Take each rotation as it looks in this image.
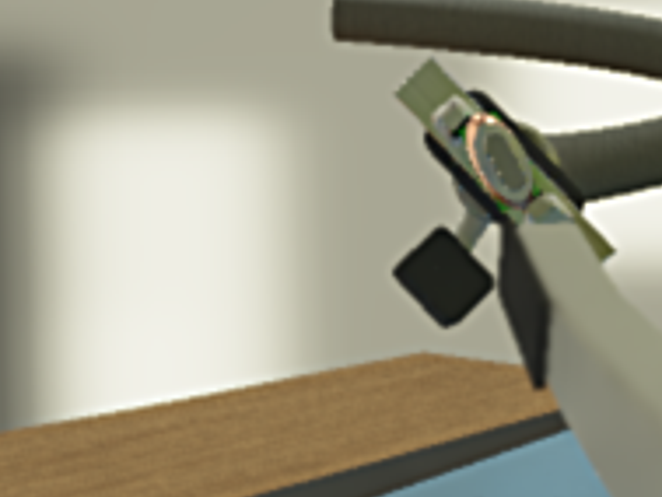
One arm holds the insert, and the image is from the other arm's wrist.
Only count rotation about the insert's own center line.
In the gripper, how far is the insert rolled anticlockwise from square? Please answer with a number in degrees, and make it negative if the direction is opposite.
-15.0
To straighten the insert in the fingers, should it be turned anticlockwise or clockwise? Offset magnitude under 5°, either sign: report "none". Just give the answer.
anticlockwise
